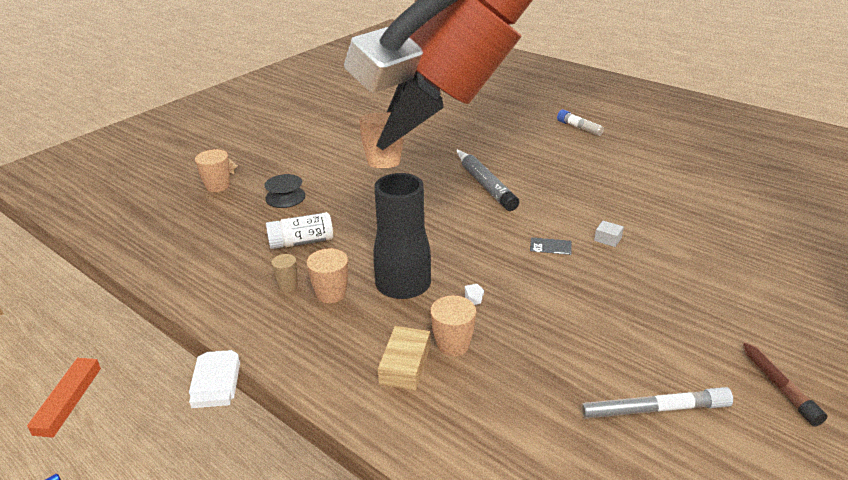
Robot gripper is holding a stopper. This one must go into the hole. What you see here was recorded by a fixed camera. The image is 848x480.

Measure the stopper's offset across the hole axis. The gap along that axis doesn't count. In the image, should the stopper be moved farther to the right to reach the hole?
Yes
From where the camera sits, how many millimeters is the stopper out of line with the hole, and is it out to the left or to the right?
10.7 mm, to the left
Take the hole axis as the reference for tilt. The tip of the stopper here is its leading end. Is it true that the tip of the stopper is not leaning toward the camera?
No
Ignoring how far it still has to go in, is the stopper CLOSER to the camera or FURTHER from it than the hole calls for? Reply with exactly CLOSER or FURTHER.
CLOSER
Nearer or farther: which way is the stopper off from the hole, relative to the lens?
Nearer
